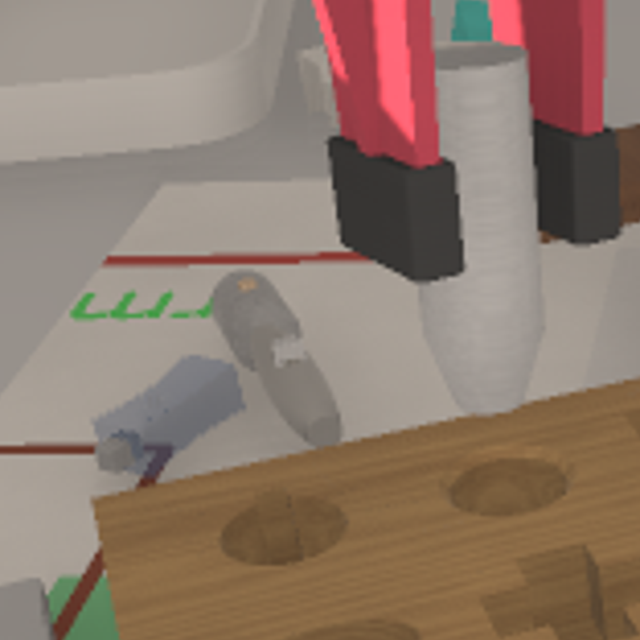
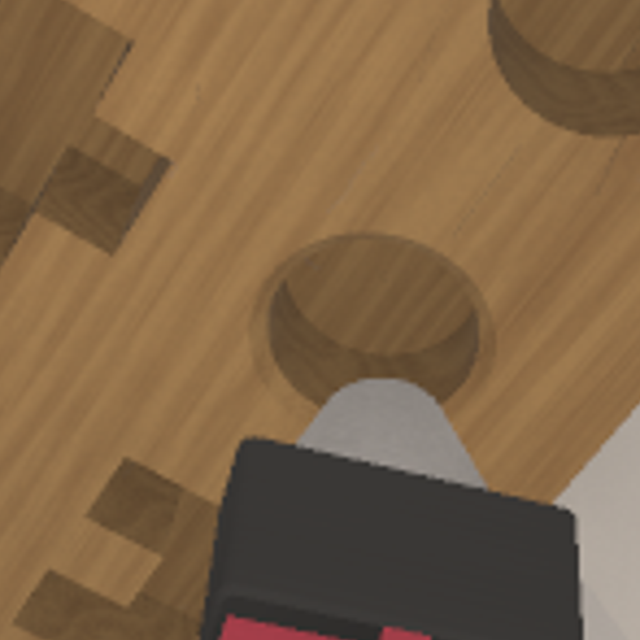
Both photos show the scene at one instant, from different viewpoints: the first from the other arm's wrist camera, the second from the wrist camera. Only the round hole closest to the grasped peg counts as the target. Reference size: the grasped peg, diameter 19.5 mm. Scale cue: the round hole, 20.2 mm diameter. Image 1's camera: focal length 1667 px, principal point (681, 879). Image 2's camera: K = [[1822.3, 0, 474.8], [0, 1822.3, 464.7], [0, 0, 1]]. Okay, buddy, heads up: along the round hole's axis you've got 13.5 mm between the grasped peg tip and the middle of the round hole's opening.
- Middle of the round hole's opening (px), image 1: (507, 479)
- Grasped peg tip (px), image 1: (490, 401)
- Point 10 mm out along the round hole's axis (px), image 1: (500, 425)
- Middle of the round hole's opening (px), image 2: (372, 342)
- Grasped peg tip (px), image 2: (383, 427)
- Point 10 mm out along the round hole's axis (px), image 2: (363, 400)
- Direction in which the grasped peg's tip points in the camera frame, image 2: [0.00, -0.66, 0.75]
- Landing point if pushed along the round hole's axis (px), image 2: (393, 347)
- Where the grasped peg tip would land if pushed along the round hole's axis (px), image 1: (500, 474)

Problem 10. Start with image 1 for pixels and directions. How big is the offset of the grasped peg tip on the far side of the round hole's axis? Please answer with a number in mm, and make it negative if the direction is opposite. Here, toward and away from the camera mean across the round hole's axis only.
1.8

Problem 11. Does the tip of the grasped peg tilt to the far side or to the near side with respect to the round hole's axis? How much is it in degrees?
5.7° to the near side

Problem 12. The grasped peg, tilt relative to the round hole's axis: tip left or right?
Left

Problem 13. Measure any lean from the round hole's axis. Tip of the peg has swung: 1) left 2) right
1
